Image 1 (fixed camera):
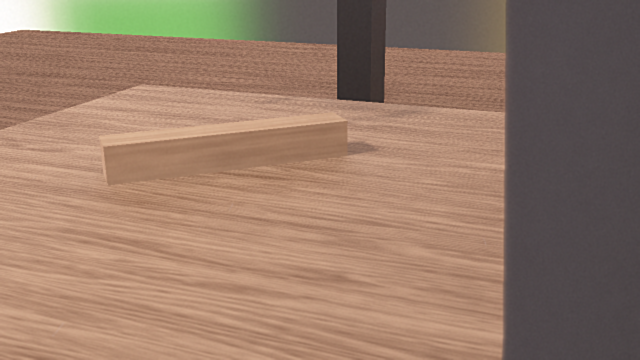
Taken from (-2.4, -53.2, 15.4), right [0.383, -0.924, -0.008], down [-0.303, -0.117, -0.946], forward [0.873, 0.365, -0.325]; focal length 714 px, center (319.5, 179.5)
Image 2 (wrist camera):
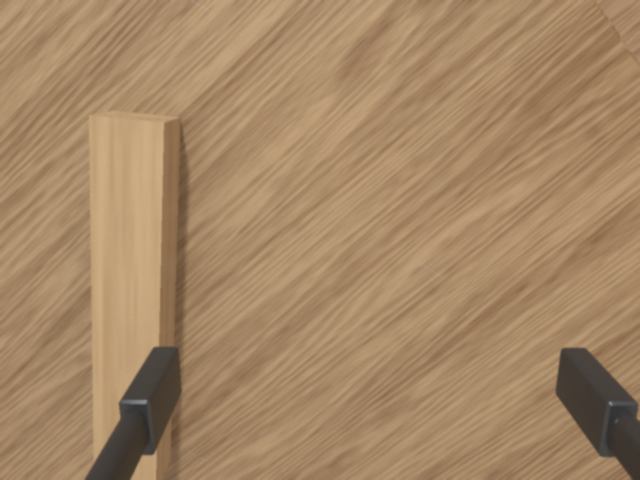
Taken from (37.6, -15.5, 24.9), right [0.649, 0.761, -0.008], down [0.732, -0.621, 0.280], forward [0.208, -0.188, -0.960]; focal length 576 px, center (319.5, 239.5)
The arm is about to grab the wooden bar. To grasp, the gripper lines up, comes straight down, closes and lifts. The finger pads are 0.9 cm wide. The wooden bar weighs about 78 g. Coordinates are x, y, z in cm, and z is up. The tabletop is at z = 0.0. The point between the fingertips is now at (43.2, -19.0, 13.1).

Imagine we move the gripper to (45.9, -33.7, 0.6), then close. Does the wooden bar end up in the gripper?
Yes

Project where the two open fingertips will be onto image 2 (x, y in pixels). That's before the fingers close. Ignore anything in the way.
(66, 453) and (240, 454)

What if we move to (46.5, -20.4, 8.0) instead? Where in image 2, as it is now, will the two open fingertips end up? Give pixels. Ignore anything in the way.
(256, 386) and (518, 387)

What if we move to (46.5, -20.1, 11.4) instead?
(252, 443) and (568, 444)

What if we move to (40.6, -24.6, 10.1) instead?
(2, 367) and (301, 368)

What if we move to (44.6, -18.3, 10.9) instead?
(254, 350) and (576, 351)

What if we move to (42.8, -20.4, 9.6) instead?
(164, 326) and (462, 327)
